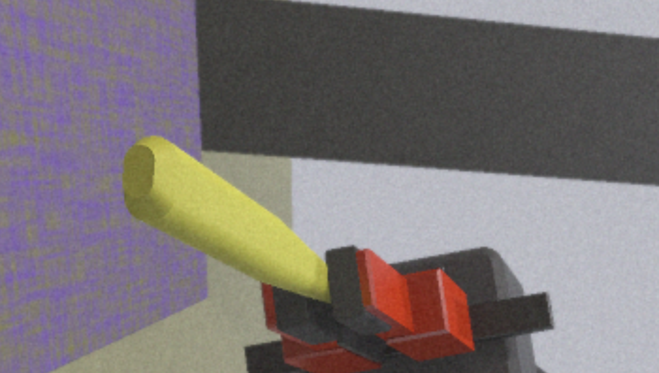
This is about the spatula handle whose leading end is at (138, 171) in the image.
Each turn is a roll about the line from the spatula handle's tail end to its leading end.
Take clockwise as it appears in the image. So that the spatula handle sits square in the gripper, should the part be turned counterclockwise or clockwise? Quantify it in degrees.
Counterclockwise, 12°
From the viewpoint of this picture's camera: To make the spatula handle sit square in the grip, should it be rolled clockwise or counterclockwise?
Counterclockwise
